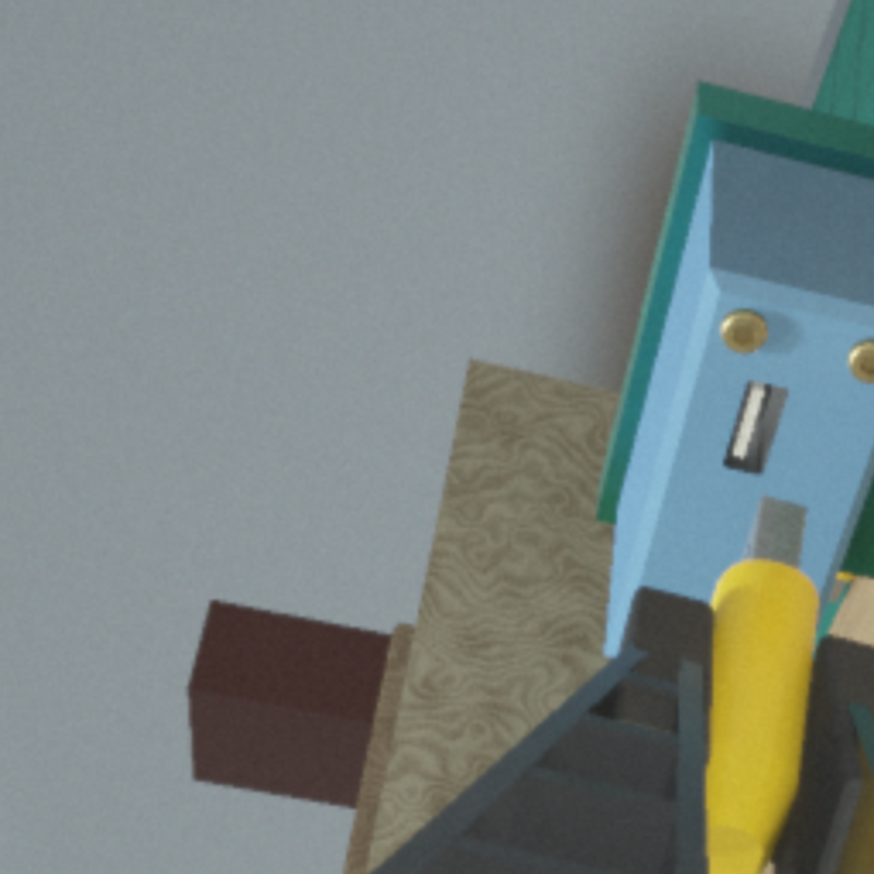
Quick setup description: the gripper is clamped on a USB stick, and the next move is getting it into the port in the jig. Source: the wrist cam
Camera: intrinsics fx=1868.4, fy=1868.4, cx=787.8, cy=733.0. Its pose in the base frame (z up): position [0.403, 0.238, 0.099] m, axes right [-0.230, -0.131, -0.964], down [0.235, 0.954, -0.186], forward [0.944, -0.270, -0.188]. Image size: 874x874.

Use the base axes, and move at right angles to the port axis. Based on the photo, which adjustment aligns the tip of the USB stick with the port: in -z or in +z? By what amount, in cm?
-z, 0.27 cm
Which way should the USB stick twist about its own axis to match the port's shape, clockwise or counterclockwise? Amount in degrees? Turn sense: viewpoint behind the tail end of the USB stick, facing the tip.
0°
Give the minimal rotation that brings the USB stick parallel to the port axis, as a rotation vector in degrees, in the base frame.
[-4, -3, 3]
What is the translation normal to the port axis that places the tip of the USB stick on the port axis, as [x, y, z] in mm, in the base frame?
[12.4, 8.2, -2.7]
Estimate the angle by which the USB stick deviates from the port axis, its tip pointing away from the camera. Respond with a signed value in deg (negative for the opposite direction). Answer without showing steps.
-1
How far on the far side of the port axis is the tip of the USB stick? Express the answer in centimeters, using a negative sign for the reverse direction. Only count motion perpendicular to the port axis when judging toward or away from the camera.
-1.50
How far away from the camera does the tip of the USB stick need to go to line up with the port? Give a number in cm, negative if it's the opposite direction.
1.50
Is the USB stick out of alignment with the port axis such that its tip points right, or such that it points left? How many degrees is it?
Right, 6°
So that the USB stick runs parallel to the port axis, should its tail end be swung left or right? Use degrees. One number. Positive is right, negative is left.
6
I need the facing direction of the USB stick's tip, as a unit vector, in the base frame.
[0.51, -0.85, -0.09]
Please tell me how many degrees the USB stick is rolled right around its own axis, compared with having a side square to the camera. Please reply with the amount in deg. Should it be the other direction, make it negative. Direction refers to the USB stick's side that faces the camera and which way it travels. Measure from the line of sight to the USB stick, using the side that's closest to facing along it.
8
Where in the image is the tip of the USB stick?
[768, 547]
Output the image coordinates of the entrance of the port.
[755, 428]
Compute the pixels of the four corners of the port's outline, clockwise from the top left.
[747, 379], [790, 389], [762, 476], [721, 467]
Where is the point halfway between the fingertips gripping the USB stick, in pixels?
[741, 712]
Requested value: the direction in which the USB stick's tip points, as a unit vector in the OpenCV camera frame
[0.09, -0.68, 0.73]
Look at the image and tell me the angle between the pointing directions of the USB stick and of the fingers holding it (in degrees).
25°
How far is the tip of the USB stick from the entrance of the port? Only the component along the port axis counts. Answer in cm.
4.46 cm
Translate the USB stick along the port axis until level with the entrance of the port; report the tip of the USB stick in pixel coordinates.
[765, 315]
